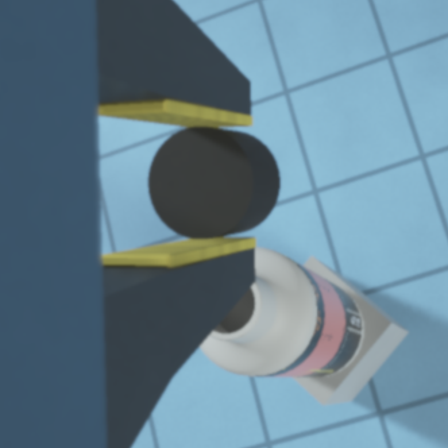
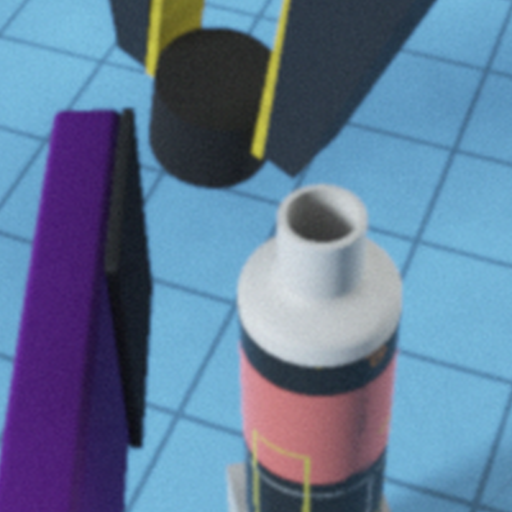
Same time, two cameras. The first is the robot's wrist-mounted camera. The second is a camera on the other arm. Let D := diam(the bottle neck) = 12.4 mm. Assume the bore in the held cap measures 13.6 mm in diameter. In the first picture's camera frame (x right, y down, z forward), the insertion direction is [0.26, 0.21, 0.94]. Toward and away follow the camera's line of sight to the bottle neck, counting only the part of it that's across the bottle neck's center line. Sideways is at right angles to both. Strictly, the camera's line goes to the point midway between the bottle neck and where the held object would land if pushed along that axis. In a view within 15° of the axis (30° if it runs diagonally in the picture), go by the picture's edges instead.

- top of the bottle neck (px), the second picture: (322, 215)
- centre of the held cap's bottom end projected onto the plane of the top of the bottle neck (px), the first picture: (235, 184)
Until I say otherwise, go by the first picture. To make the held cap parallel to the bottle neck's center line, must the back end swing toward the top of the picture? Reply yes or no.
yes
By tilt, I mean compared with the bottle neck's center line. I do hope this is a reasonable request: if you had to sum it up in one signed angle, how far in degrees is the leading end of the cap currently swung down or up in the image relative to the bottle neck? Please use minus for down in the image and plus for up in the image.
+13°
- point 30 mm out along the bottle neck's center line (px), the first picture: (161, 285)
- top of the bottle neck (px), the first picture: (226, 303)
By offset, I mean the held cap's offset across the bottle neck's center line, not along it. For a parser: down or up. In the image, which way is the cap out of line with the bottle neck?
up
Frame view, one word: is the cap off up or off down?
up
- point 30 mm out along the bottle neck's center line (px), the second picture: (326, 47)
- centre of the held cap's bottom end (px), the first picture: (231, 182)
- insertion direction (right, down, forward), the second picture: [0.02, 0.73, 0.69]
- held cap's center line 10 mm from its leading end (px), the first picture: (209, 182)
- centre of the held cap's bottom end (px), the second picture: (210, 138)
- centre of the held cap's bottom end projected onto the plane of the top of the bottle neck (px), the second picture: (210, 149)
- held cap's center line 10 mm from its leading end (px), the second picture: (216, 96)
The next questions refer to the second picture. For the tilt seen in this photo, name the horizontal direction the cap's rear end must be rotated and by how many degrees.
Left, 8°
